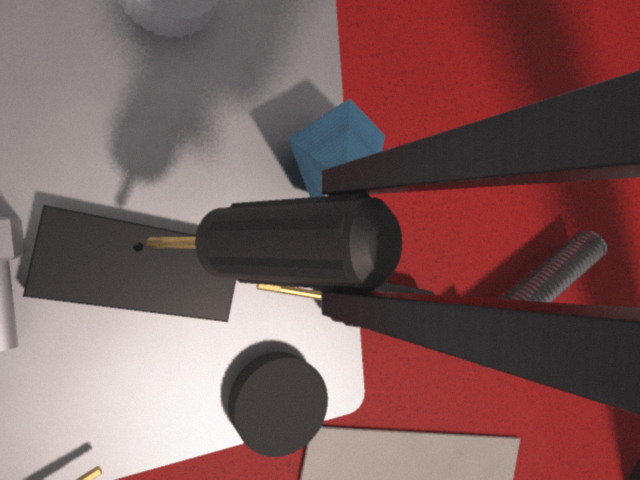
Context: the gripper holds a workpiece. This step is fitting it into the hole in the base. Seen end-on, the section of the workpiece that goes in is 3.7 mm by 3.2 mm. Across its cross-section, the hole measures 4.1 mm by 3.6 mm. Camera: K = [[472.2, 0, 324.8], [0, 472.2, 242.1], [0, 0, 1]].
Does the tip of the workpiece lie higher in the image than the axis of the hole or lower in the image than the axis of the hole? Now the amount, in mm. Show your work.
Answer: Tip at (150, 242), hole at (138, 246)
Gap along the axis ≈ 17.5 mm
Pushed straight in, it lands at (146, 241)
Its miss has a component of 5.3 px toward the top of the picture
Scale that way ≈ 2.59 px/mm
Offset = 5.3 / 2.59 = 2.0 mm
Final answer: Higher, 2.0 mm
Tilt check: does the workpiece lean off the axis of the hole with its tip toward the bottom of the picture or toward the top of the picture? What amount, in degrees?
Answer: Down, 1 degree
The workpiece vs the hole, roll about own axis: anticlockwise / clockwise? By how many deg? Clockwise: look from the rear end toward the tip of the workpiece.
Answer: Anticlockwise, 11 degrees
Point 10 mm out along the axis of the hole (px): (139, 247)
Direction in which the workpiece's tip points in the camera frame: [-0.79, 0.00, 0.61]
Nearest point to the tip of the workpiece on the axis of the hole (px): (141, 248)
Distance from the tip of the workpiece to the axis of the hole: 3.6 mm
